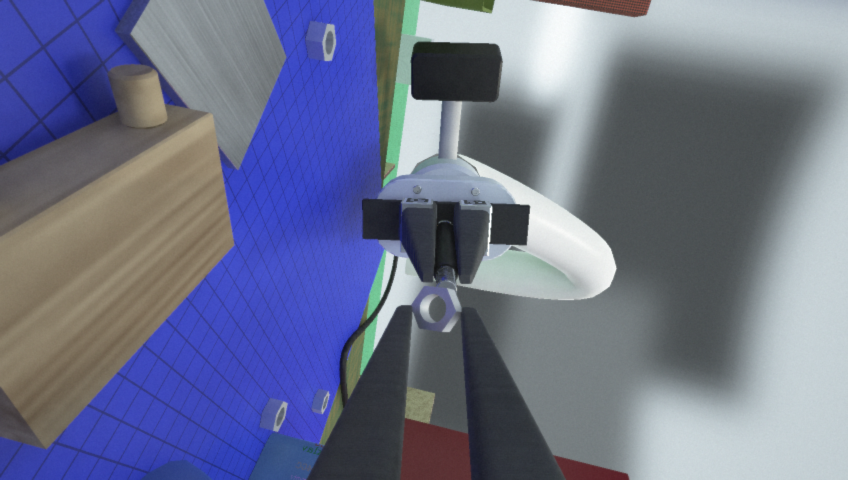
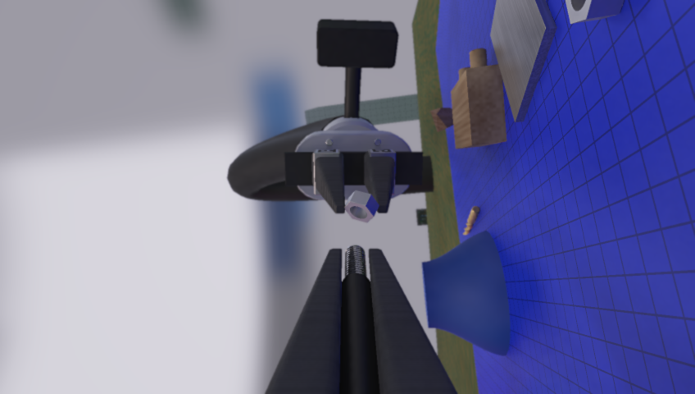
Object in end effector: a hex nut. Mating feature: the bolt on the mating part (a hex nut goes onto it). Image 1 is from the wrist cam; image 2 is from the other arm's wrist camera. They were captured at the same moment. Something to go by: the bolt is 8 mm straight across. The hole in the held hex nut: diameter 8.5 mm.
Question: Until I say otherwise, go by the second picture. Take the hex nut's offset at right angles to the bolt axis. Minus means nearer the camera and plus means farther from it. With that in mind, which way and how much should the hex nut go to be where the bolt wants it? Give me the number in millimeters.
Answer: +3.5 mm
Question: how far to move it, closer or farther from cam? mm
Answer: farther, 3.5 mm
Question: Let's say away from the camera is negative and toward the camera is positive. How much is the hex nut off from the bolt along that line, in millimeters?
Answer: +3.5 mm
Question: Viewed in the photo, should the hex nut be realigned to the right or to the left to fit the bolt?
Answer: Left
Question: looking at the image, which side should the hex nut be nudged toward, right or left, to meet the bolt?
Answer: left
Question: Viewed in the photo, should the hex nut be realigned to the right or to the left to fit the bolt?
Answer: Left
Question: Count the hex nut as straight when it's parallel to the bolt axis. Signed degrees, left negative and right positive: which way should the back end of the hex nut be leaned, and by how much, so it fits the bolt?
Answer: -23°
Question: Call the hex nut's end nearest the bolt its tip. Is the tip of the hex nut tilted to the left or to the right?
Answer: The tip is tilted to the left.
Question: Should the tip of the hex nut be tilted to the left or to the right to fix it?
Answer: The tip should be tilted to the right.
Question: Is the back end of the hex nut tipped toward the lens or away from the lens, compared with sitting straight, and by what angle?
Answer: Toward the lens, 24°
